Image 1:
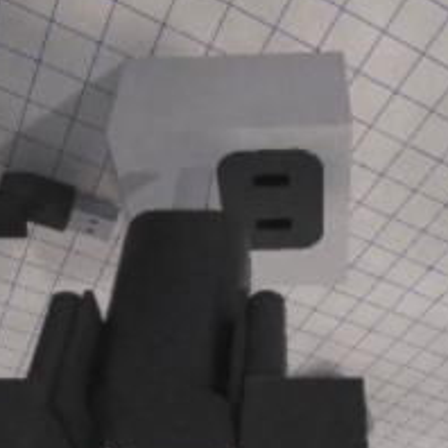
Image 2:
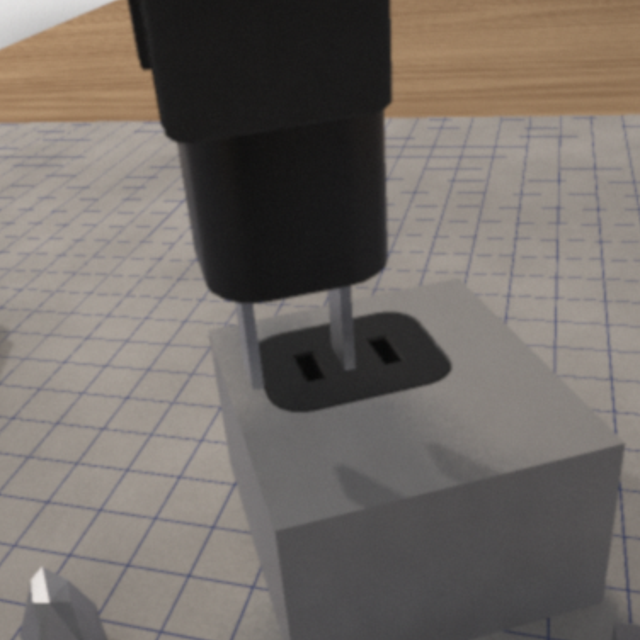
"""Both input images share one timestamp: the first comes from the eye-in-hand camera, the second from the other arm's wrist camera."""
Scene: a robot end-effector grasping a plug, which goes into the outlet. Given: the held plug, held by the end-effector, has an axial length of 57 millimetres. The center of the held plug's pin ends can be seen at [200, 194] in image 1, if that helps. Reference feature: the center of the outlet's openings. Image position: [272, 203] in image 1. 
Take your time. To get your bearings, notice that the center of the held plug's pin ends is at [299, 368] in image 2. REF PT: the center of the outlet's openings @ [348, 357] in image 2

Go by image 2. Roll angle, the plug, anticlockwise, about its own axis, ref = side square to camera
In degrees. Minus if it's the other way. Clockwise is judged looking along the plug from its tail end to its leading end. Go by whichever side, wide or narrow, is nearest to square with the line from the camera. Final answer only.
11

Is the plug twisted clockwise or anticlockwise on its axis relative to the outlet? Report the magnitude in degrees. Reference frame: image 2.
clockwise, 1 degree

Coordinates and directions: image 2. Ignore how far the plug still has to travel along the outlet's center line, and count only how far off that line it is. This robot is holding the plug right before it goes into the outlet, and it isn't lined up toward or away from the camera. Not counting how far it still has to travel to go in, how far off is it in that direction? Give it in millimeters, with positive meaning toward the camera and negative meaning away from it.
+16.6 mm

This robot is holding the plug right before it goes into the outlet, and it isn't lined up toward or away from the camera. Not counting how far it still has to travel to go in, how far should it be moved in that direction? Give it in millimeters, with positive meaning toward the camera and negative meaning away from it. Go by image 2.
-16.6 mm
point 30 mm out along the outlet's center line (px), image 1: [272, 299]
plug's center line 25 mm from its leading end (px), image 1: [187, 280]
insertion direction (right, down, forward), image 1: [-0.02, -0.76, 0.65]
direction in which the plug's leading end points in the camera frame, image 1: [0.00, -0.76, 0.65]
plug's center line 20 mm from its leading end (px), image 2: [286, 237]
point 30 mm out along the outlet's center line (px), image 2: [335, 181]
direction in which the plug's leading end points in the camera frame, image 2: [0.09, 0.85, 0.52]
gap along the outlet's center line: 9.7 mm
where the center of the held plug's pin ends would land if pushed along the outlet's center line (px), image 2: [305, 424]
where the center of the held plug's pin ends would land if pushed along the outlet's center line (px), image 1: [203, 165]
